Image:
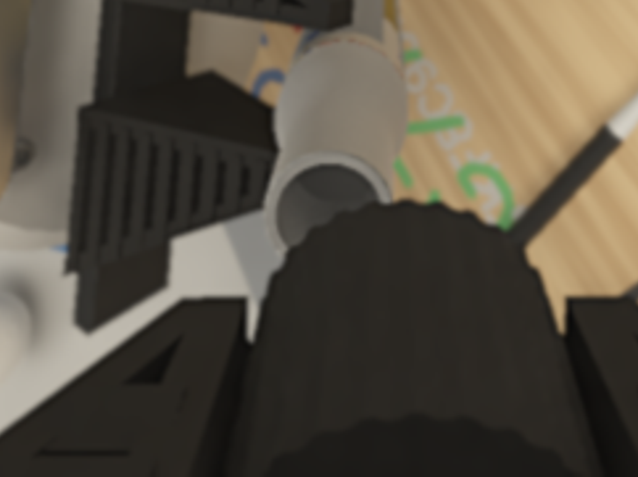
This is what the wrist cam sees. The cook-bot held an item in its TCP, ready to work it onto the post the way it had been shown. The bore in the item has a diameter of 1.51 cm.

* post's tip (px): [329, 215]
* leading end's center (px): [405, 329]
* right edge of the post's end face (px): [394, 218]
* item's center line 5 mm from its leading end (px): [408, 405]
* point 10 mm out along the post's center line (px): [319, 288]
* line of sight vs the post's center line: 33°
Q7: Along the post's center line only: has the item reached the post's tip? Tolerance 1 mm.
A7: no
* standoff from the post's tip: 20.8 mm
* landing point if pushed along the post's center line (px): [397, 163]
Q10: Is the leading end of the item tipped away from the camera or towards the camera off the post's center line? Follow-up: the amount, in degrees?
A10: towards, 7°
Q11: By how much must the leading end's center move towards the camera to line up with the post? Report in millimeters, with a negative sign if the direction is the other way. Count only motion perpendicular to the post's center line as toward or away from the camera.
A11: -5.7
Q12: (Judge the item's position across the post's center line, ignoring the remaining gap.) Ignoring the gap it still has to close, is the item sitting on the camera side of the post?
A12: Yes
